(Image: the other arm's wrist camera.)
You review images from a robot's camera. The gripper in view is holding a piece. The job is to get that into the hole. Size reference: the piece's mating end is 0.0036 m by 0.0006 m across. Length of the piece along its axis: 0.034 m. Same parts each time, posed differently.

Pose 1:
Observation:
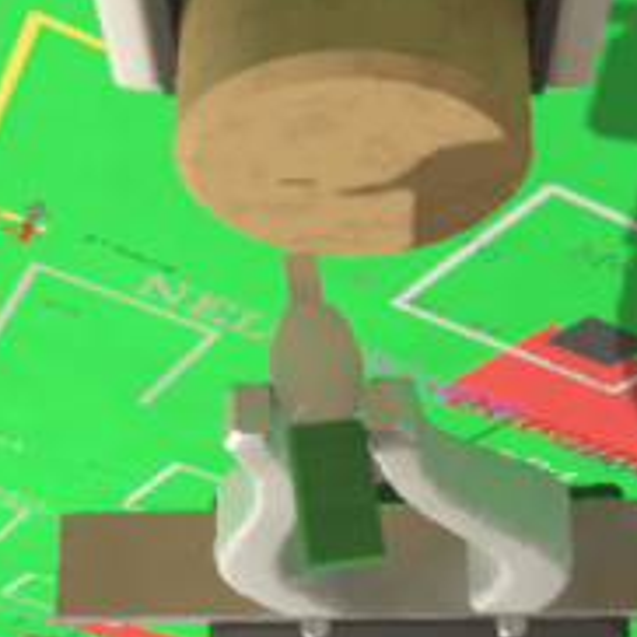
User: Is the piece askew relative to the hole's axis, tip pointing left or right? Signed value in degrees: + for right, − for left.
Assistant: -8
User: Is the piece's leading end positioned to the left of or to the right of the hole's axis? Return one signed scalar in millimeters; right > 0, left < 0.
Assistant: 0
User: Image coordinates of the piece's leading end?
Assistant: [299, 253]
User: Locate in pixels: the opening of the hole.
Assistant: [298, 181]

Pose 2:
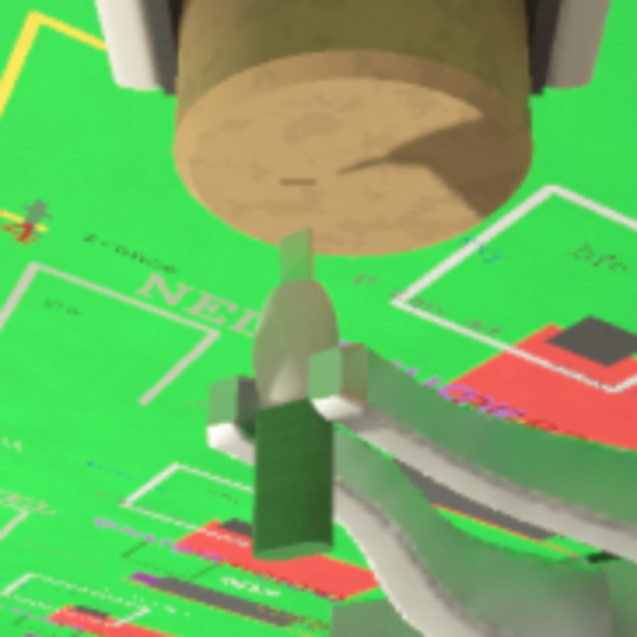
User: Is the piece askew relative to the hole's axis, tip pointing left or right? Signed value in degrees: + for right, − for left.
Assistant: 0
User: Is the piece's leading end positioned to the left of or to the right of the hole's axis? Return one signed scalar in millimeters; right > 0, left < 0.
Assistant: 0
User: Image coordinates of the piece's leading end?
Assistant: [297, 232]
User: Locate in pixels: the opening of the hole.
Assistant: [298, 181]

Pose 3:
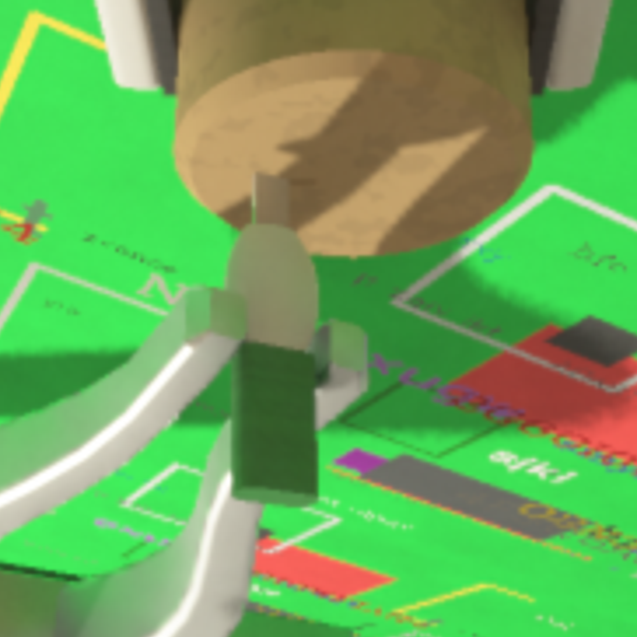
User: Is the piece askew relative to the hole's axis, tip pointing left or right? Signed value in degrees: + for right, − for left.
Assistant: -2
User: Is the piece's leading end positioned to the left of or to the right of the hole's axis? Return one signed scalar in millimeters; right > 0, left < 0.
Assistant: -3
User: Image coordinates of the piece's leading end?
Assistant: [270, 176]
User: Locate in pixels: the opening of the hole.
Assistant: [298, 181]

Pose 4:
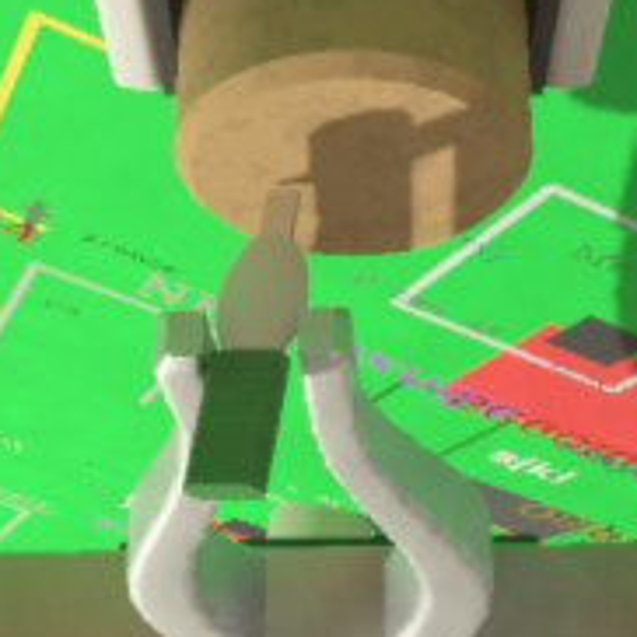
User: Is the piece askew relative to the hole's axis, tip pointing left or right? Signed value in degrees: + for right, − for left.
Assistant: +9
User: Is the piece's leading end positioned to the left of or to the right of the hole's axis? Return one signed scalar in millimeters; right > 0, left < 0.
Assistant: -1
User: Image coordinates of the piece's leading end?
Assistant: [284, 191]
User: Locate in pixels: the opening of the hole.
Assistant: [298, 181]

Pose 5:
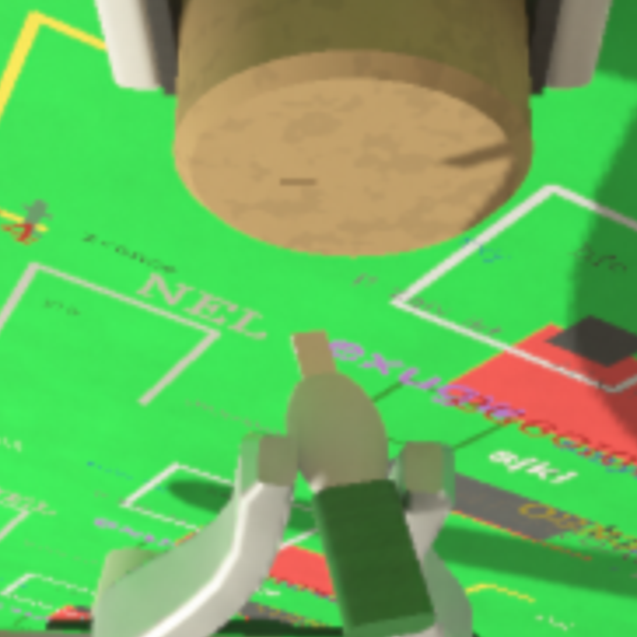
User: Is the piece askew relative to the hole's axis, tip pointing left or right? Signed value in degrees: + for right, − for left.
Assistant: -13
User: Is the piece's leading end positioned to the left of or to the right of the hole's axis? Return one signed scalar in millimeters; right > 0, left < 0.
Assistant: +1
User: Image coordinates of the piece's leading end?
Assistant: [307, 333]
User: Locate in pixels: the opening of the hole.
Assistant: [298, 181]

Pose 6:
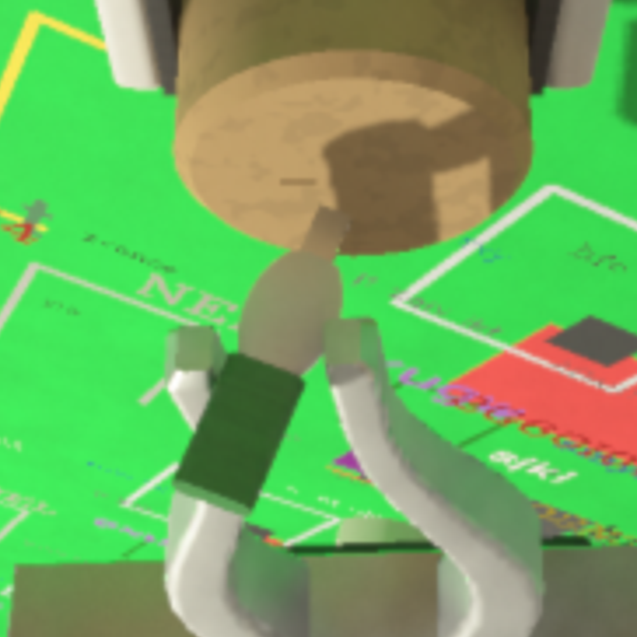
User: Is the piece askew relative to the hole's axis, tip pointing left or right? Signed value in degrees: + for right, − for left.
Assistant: +20
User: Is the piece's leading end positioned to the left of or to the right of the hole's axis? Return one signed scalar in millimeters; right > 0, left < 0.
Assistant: +4
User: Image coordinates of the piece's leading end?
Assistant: [336, 211]
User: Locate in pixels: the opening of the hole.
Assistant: [298, 181]

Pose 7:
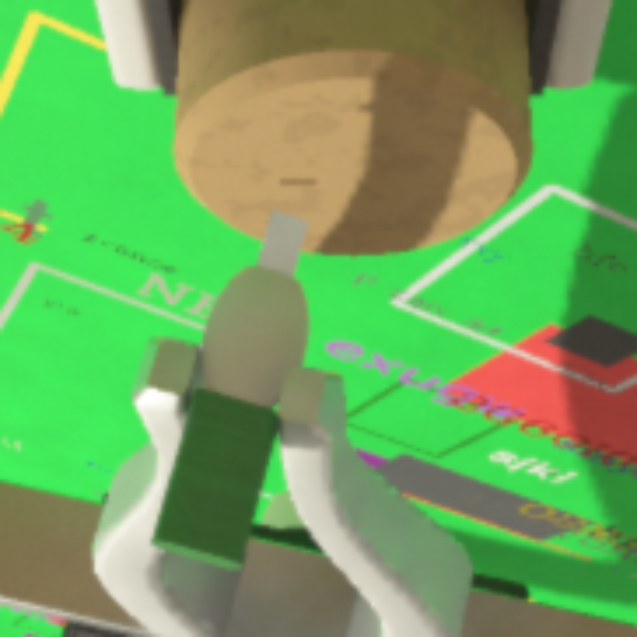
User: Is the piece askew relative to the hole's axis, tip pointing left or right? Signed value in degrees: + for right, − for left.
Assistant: +13
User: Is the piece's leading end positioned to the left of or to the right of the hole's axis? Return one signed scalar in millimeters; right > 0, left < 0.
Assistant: -1
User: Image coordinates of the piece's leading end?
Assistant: [289, 216]
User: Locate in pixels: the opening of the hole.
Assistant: [298, 181]

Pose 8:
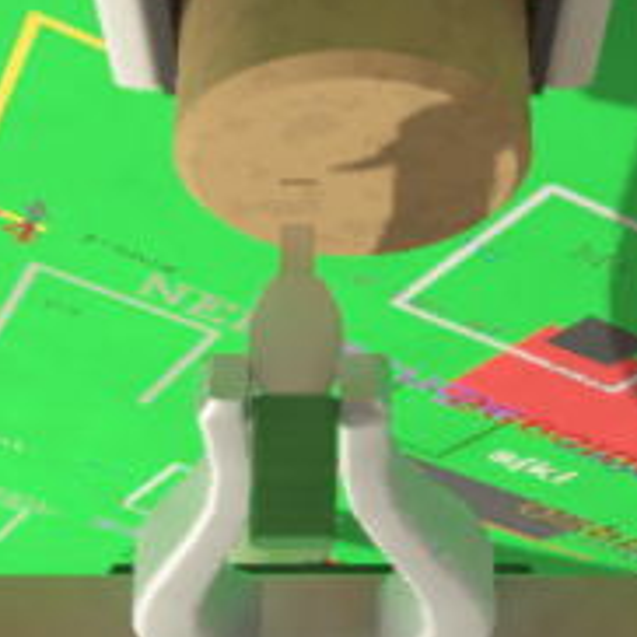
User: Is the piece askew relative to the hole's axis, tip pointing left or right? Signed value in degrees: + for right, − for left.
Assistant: 0
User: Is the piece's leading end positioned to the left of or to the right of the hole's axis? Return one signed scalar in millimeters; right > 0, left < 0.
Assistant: 0
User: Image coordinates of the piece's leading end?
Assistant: [297, 225]
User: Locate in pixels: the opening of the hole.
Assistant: [298, 181]
